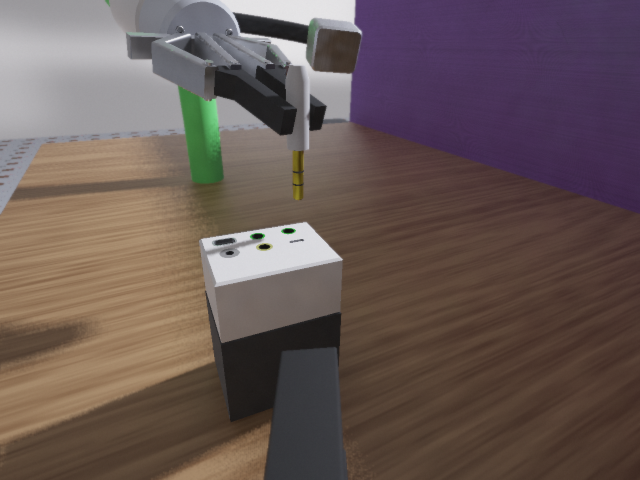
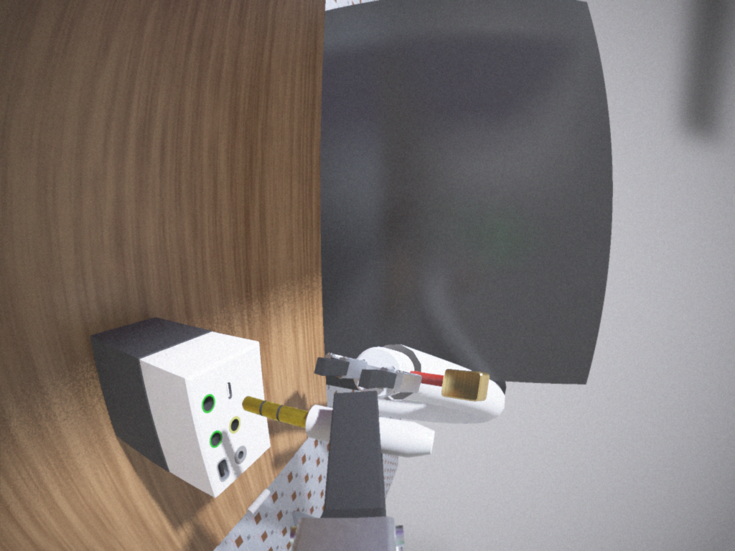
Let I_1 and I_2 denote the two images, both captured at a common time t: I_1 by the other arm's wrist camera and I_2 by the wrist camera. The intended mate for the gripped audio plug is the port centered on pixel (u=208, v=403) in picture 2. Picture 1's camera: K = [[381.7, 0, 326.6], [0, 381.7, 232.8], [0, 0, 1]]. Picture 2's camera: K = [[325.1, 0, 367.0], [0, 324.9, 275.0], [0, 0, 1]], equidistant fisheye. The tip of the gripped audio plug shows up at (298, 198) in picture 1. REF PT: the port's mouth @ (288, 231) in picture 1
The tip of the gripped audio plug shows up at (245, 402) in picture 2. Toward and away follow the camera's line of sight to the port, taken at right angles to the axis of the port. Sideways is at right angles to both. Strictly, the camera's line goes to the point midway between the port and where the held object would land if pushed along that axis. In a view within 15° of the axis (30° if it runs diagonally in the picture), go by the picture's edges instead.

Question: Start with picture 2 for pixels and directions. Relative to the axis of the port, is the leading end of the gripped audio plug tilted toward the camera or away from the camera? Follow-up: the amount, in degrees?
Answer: 1° toward

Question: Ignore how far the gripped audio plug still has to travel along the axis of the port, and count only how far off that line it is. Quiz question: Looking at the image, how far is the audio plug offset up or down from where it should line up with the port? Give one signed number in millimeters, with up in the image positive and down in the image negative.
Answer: +5.6 mm

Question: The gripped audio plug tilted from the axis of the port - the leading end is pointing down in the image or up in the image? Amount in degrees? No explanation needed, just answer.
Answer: 0°

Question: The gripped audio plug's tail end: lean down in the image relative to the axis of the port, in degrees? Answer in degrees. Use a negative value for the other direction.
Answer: 0
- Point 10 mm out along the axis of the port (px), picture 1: (288, 215)
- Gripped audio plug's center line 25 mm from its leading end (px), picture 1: (298, 156)
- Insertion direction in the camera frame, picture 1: [-0.02, 0.90, 0.44]
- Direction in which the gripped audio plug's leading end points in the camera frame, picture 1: [-0.03, 0.89, 0.45]
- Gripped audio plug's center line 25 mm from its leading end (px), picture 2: (300, 418)
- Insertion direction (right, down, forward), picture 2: [-0.95, -0.06, 0.30]
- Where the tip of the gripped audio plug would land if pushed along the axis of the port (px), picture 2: (208, 390)
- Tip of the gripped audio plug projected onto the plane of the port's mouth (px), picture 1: (298, 230)
